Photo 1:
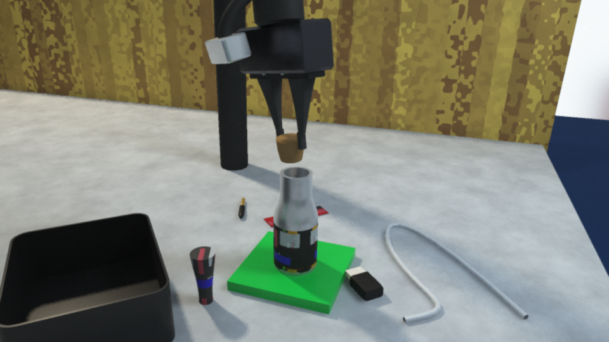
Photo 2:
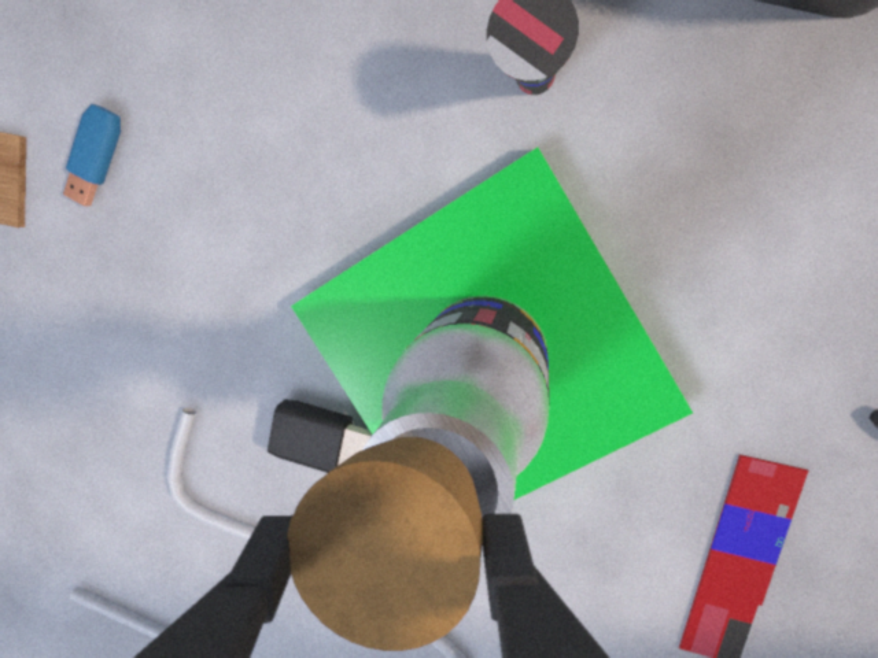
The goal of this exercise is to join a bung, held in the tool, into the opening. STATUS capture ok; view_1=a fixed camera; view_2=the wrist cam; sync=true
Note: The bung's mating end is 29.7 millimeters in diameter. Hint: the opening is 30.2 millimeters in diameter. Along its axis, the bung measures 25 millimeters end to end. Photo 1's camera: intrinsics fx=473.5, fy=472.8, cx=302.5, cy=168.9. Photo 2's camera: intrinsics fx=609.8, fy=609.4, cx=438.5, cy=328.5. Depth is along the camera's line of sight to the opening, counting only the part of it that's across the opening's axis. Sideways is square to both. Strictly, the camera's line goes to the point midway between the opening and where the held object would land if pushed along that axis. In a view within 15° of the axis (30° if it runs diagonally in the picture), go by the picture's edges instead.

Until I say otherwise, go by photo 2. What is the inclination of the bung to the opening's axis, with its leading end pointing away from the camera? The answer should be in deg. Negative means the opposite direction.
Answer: 4.6
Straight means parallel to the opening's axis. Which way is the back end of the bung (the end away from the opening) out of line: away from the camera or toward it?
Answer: Toward it
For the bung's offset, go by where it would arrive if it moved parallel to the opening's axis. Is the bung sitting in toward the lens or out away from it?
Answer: in
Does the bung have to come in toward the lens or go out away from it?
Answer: out
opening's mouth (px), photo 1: (296, 172)
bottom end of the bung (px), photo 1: (291, 158)
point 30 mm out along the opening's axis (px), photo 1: (296, 147)
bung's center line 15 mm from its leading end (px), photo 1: (290, 146)
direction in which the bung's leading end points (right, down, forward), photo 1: [0.05, 0.90, 0.43]
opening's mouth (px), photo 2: (432, 490)
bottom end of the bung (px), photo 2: (413, 497)
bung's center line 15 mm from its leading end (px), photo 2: (395, 530)
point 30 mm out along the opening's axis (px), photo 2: (402, 565)
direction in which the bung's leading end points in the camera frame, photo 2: [0.17, -0.12, 0.98]
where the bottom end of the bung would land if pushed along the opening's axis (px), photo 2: (431, 458)
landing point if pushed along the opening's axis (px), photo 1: (291, 174)
